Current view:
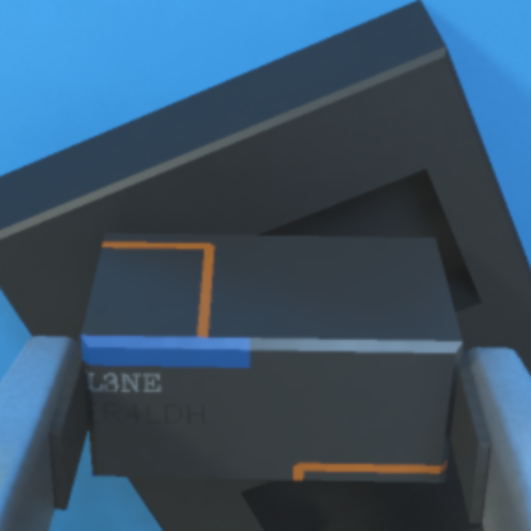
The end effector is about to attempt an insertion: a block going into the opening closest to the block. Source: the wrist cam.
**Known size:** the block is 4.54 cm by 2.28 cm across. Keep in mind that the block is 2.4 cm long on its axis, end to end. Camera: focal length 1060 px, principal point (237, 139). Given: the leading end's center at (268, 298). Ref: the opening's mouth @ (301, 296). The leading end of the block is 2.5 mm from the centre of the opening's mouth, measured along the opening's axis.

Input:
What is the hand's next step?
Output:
Tilt the block's tail end 3° right, pivoting on its leading end. Twist it 24° counterclockwise, as seen from its tail end. Move the block 4.8 mm right and 2.2 mm away from the camera. Then slide it straight in.
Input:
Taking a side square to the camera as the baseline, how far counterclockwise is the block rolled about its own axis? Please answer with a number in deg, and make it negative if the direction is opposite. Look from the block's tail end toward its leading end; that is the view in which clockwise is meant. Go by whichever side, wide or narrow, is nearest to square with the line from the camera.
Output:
-2
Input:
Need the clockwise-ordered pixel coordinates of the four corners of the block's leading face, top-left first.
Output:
(113, 235), (426, 239), (414, 358), (120, 353)
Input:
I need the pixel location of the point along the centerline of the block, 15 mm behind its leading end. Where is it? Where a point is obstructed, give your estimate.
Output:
(269, 367)
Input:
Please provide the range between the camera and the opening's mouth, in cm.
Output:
15.7 cm
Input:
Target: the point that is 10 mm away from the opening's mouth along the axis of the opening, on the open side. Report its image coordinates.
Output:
(307, 339)
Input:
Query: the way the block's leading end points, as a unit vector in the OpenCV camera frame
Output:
[0.02, -0.47, 0.88]
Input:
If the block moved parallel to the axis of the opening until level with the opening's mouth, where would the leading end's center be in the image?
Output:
(267, 288)
